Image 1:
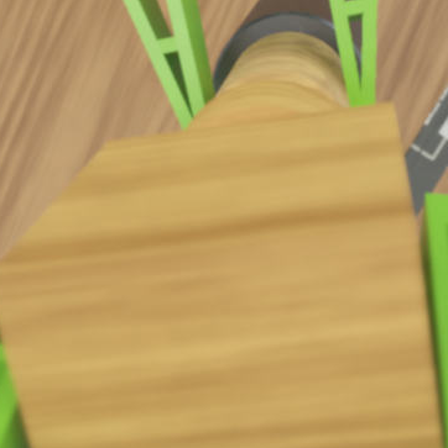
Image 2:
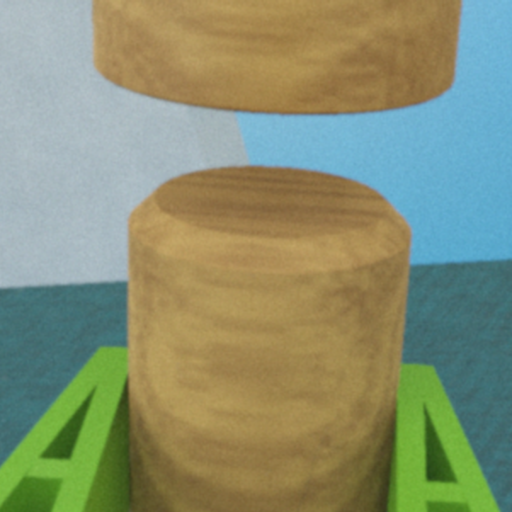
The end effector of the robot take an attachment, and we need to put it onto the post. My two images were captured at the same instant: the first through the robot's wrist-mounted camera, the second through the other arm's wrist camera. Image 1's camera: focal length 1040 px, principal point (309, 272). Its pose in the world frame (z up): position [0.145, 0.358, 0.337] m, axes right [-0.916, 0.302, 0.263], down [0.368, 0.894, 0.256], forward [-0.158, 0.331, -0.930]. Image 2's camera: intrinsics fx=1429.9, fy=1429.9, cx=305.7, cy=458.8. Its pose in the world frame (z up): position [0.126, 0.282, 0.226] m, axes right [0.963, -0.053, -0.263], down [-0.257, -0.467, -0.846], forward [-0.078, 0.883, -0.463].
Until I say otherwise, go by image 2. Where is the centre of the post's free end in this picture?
(271, 199)

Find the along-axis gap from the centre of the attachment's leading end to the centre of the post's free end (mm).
10 mm

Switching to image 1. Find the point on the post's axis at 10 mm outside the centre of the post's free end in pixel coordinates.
(269, 169)

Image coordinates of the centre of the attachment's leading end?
(274, 180)

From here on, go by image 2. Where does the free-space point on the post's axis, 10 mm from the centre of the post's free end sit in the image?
(276, 70)

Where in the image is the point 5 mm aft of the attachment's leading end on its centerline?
(277, 3)

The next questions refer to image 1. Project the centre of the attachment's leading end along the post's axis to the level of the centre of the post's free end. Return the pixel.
(279, 162)

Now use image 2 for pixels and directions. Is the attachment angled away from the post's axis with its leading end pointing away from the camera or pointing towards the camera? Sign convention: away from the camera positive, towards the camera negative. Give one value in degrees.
0

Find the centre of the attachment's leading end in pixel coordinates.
(274, 70)

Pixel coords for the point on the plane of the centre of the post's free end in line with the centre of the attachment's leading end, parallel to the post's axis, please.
(269, 192)

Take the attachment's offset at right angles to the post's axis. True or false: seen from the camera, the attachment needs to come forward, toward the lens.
True

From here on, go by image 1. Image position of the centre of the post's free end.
(274, 151)
